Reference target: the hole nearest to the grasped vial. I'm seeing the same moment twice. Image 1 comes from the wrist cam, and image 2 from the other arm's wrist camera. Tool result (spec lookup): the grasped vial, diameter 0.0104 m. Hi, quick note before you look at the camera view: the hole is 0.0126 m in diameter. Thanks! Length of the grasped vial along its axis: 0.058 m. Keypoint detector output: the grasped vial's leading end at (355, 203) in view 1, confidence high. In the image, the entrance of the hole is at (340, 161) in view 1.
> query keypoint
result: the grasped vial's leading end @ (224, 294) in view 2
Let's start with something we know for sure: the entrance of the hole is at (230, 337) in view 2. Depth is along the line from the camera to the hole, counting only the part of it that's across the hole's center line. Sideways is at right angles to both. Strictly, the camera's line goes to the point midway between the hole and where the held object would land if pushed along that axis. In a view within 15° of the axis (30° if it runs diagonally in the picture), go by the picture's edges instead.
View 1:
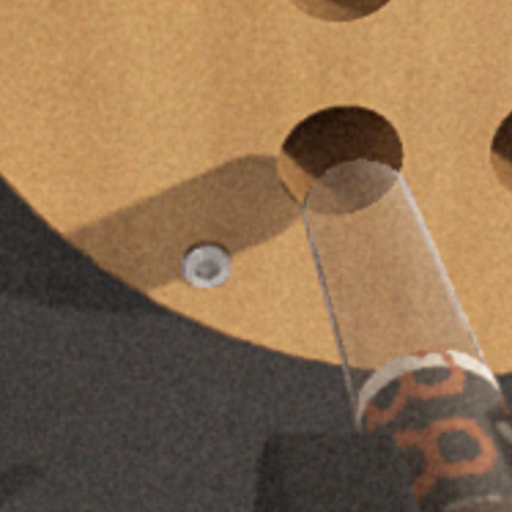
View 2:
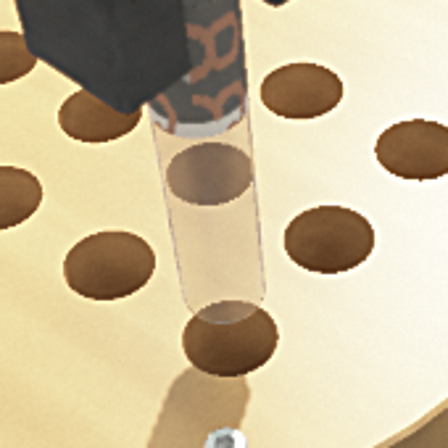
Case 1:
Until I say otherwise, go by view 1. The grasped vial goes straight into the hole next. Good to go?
Yes. It's lined up and straight, so push it straight in.
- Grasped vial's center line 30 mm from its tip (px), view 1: (429, 415)
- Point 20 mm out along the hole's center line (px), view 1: (379, 273)
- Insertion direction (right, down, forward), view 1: [-0.01, -0.52, 0.85]
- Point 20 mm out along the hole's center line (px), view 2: (215, 225)
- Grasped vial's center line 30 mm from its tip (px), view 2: (197, 94)
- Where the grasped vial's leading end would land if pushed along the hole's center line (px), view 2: (230, 337)
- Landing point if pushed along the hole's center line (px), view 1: (340, 161)

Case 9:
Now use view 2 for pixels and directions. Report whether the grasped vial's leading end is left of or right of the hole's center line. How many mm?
0.0 mm
